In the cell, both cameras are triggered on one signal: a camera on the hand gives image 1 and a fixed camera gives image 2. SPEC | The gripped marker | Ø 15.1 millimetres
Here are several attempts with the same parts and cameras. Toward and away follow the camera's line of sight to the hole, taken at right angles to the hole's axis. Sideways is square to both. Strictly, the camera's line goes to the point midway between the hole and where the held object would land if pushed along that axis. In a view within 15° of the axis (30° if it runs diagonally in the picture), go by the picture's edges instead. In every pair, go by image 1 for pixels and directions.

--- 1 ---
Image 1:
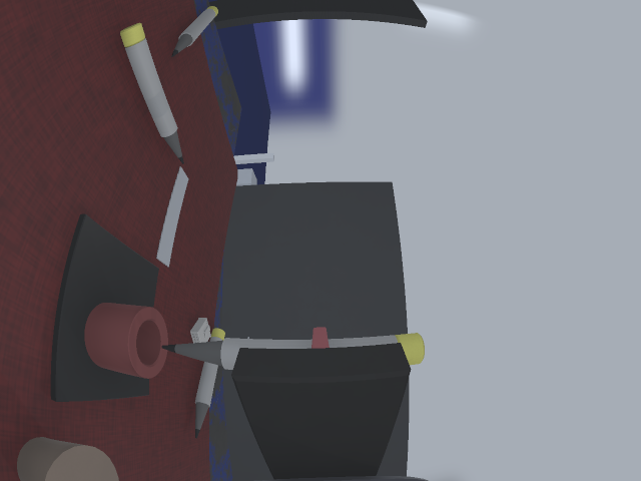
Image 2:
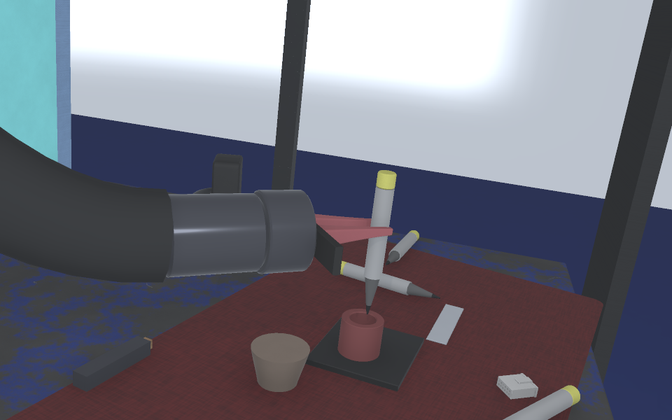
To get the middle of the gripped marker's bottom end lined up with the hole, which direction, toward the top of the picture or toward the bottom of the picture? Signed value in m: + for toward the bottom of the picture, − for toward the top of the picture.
-0.001
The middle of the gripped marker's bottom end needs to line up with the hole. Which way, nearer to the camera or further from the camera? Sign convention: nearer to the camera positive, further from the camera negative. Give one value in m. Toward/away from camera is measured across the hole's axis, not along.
+0.003
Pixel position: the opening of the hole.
(150, 342)
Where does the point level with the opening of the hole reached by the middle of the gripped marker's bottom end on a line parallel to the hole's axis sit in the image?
(154, 345)

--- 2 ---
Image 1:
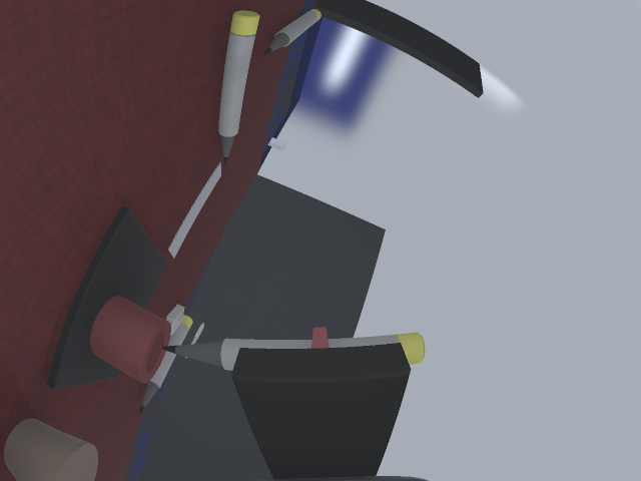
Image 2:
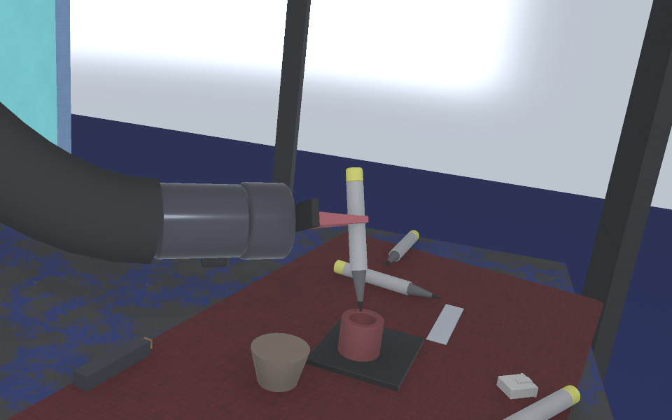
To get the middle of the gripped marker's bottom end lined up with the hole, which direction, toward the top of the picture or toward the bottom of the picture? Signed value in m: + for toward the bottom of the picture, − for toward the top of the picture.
+0.004
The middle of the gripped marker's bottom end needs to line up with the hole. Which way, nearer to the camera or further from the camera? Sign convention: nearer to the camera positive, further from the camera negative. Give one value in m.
-0.005
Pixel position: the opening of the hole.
(156, 352)
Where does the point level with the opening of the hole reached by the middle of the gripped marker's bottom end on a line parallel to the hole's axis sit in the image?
(157, 345)
